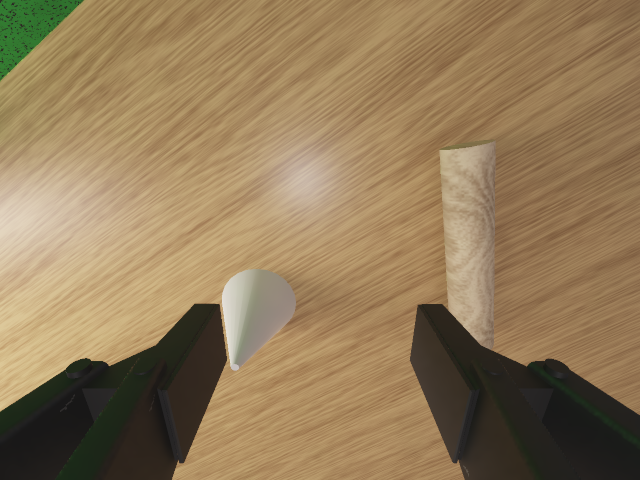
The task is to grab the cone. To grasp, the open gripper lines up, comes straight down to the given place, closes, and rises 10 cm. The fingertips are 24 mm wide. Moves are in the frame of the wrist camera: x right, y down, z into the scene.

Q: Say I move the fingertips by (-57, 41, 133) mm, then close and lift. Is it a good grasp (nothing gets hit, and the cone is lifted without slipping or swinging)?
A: Yes

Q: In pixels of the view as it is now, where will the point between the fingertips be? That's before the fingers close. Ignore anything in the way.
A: (251, 328)

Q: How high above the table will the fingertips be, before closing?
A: 32 mm

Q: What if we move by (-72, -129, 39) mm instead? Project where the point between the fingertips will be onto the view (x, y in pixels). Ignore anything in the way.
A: (173, 45)

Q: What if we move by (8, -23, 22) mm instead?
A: (337, 263)
